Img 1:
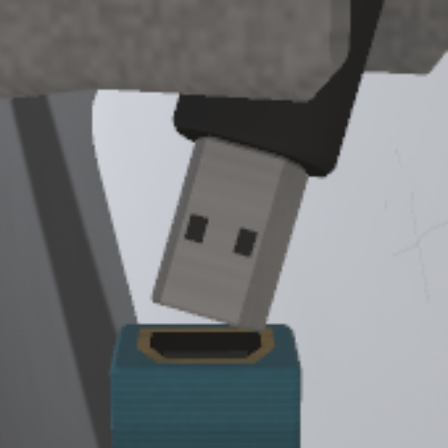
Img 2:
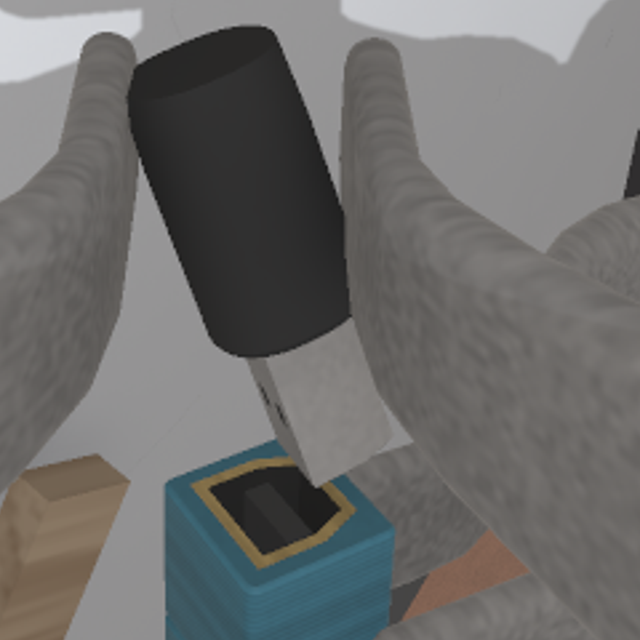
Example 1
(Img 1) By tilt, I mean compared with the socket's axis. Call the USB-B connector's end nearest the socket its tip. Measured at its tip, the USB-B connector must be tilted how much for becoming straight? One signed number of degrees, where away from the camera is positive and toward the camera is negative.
+13.9°
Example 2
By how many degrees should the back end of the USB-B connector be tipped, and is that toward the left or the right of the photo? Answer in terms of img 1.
16.2°, toward the left.
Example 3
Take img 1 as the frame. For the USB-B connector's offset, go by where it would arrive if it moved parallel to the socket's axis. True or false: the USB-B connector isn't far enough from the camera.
True
